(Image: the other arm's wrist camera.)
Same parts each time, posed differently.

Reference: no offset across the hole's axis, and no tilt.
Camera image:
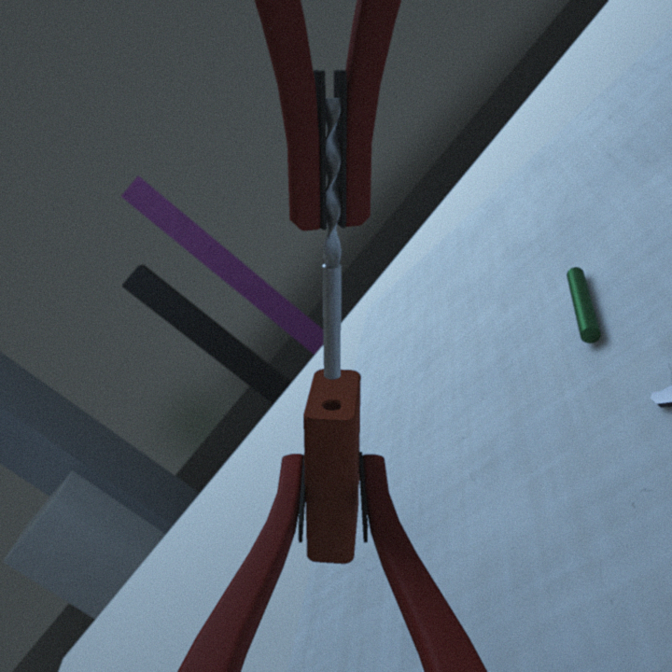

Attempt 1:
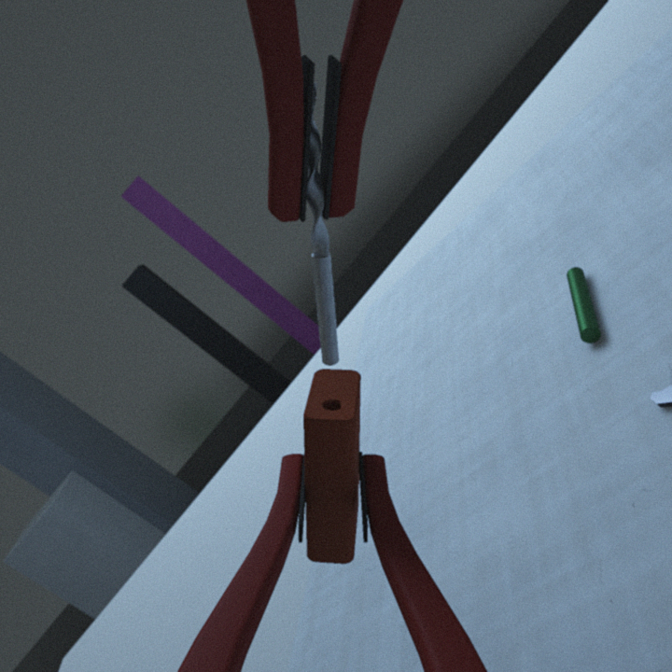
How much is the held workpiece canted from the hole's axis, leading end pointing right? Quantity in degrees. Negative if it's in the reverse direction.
4

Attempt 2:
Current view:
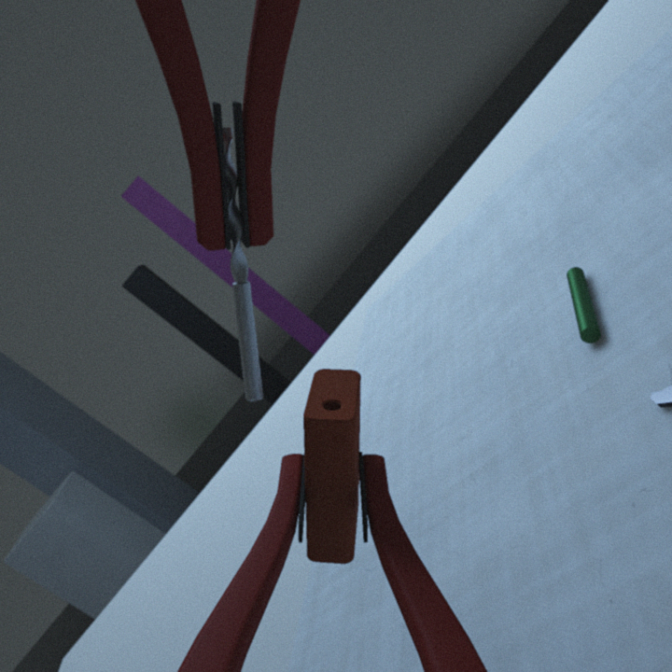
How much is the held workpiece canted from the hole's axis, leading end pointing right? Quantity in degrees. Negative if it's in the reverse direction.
4

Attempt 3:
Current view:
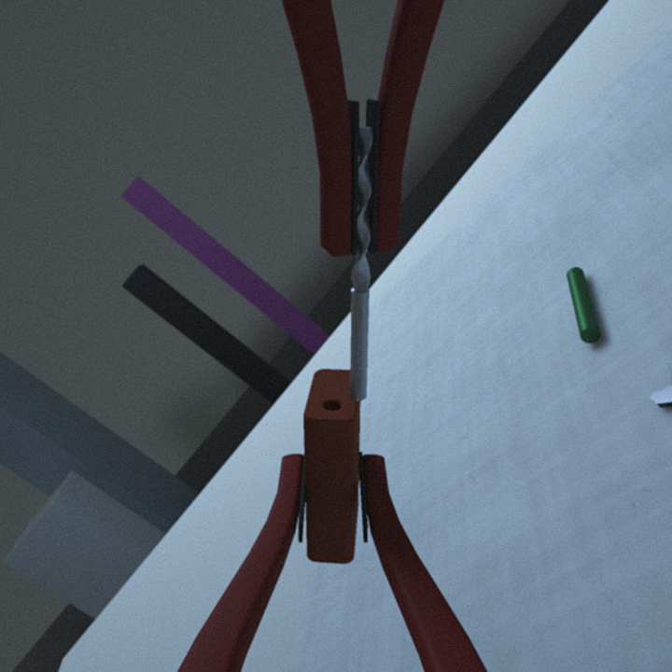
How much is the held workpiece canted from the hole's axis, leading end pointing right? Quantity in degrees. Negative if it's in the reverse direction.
0

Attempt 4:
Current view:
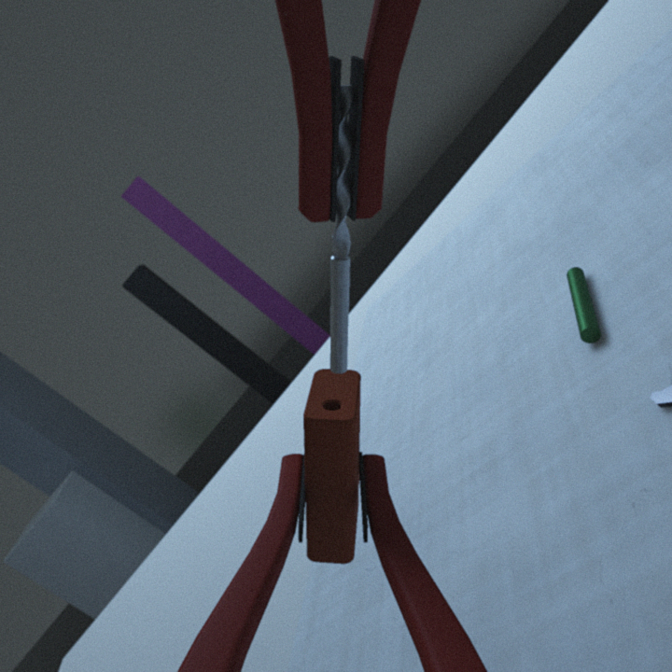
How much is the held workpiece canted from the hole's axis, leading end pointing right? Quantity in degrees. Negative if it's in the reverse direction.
-1

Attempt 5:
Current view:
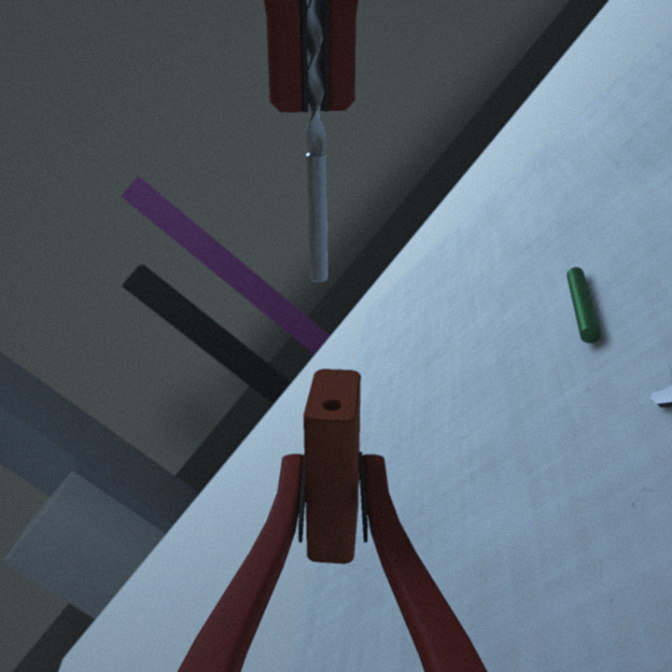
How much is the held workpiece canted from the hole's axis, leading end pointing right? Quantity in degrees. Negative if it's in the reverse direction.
1

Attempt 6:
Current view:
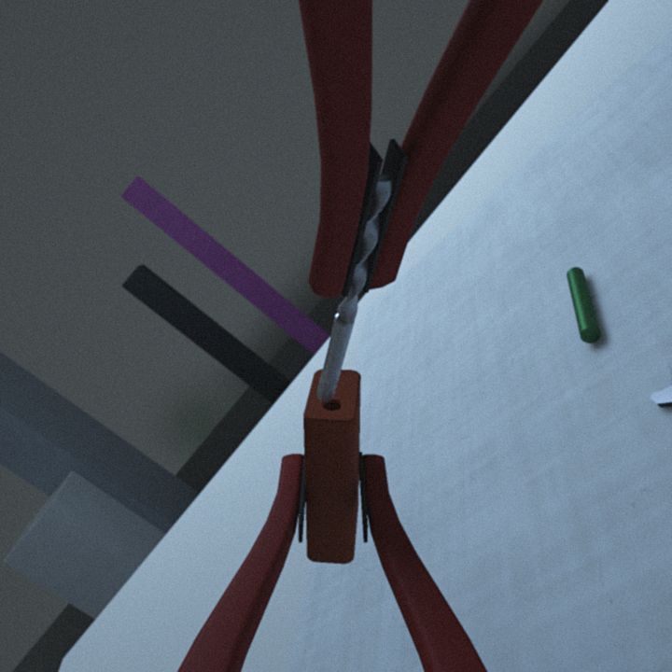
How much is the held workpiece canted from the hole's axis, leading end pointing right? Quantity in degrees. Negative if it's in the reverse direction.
-9

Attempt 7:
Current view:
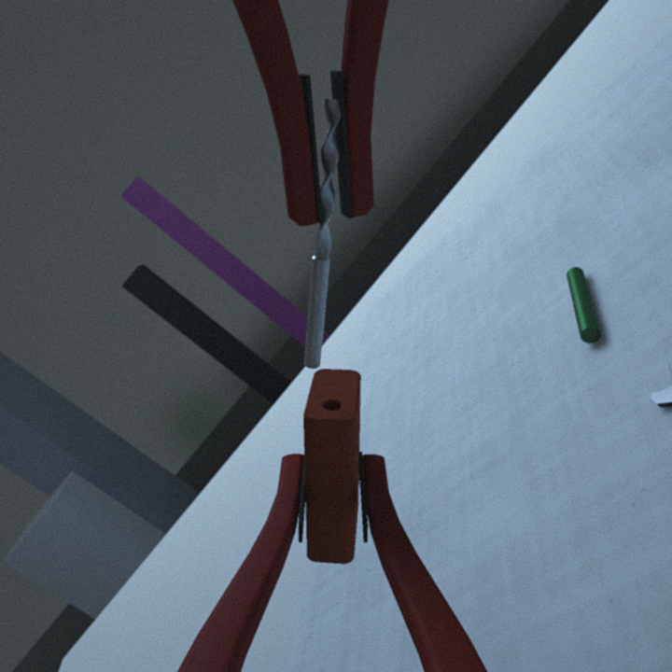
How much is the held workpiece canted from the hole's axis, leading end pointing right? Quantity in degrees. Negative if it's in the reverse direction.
-5
